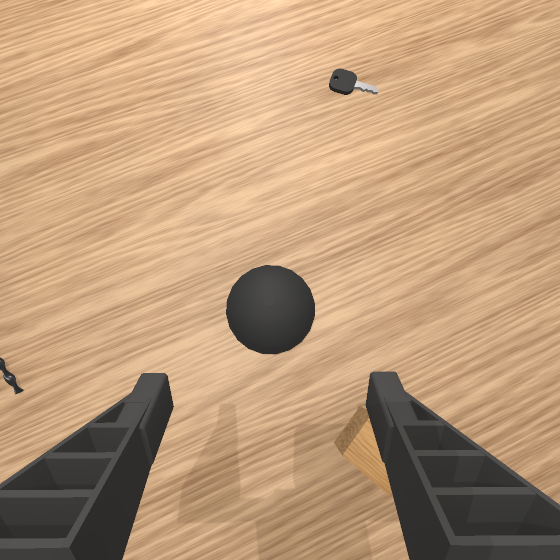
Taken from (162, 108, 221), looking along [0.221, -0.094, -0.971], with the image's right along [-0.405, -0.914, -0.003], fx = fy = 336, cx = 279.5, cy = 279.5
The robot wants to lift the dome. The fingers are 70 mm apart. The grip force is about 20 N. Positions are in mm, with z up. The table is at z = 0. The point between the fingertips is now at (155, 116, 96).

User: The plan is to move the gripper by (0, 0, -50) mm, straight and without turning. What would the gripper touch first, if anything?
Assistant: Nothing

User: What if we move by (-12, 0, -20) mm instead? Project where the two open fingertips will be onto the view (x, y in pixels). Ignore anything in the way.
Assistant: (197, 414) and (369, 413)

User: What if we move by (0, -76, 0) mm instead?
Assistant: (360, 305) and (545, 304)
